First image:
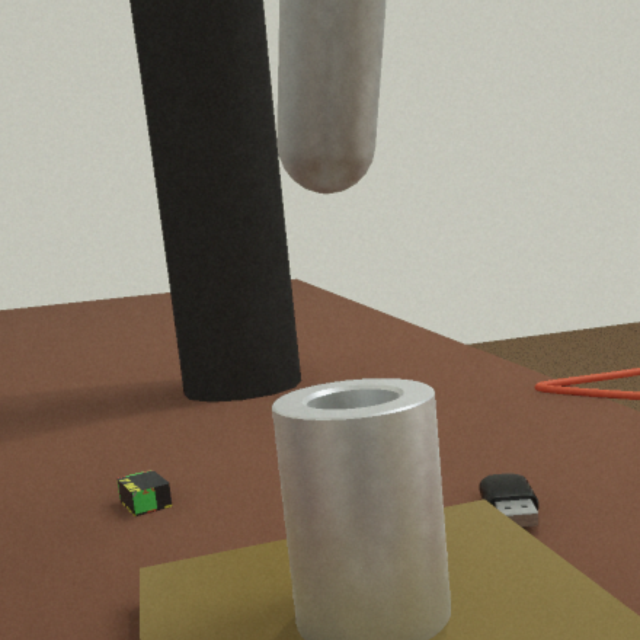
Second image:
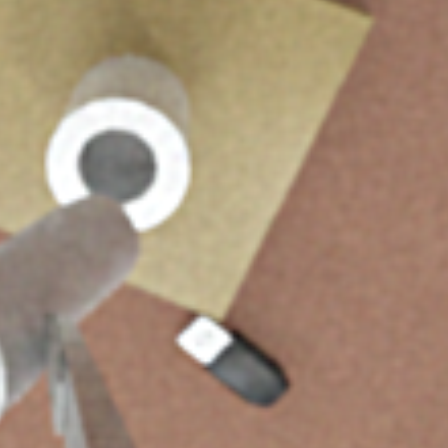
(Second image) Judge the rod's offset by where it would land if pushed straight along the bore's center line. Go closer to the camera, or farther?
Farther.

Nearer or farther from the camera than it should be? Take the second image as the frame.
nearer

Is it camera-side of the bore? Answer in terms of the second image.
Yes.

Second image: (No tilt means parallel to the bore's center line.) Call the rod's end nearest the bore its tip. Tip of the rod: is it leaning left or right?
Right.

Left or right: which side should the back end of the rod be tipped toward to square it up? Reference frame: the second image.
Right

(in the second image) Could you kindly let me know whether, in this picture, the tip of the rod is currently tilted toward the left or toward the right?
The tip is tilted toward the right.

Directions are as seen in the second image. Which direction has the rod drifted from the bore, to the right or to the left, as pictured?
It has drifted to the right.

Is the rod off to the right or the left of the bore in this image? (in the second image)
The right
